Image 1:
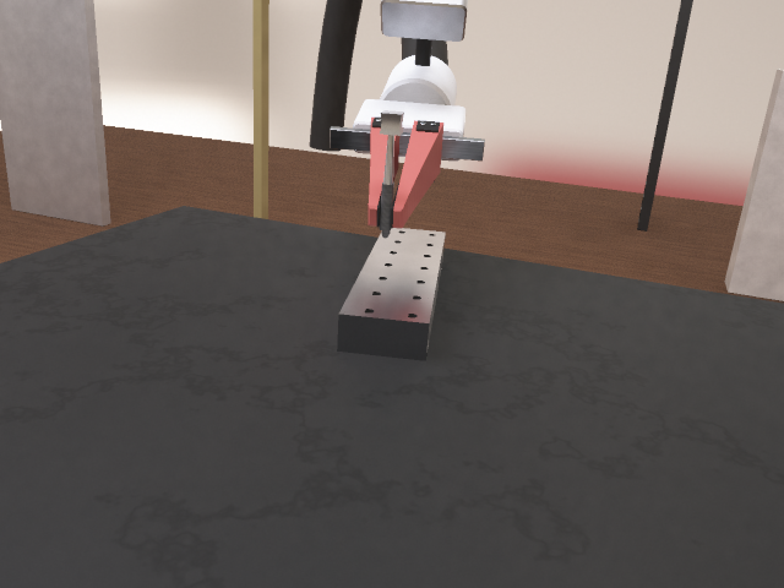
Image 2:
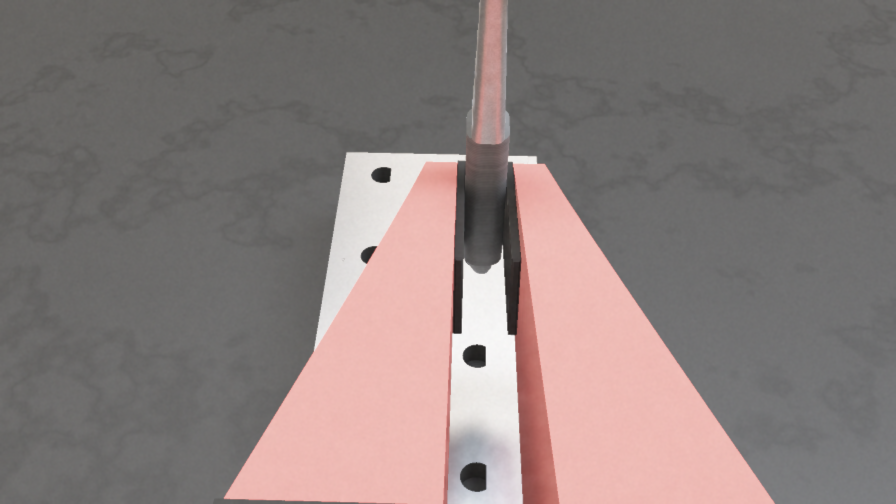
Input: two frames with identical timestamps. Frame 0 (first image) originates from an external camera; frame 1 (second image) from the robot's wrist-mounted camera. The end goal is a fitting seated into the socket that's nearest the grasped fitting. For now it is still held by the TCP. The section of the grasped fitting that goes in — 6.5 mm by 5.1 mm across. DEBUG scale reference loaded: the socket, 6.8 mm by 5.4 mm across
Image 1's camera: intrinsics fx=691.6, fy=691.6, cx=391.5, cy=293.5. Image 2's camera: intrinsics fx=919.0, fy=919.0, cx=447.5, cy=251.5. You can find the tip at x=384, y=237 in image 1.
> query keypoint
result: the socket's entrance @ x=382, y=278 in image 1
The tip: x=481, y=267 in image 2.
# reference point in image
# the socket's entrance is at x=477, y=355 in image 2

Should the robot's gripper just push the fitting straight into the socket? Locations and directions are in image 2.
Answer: Yes. It's lined up and straight, so guide it straight in.
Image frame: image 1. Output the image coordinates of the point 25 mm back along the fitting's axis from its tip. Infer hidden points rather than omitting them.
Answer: x=387, y=200
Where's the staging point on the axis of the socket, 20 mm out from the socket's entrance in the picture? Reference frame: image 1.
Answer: x=383, y=250
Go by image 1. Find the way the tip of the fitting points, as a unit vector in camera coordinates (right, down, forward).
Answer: [-0.07, 0.94, 0.35]
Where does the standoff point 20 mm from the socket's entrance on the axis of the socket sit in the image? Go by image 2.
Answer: x=480, y=296
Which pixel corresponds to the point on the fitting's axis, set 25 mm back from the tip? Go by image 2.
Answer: x=485, y=173
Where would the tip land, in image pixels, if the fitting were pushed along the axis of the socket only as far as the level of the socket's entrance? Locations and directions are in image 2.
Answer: x=477, y=355
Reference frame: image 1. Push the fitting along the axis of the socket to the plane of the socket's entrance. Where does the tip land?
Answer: x=382, y=278
